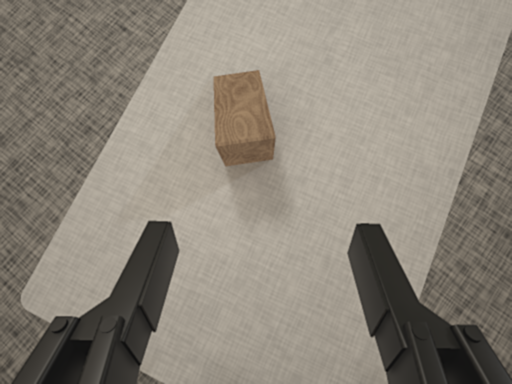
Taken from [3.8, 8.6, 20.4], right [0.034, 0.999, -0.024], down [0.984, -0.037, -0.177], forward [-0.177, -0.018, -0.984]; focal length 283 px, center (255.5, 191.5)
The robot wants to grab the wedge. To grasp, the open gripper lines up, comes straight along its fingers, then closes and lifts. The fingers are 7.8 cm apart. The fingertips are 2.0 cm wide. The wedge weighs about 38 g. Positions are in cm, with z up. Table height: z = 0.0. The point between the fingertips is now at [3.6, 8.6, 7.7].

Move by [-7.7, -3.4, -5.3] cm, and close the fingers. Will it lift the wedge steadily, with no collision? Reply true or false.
false
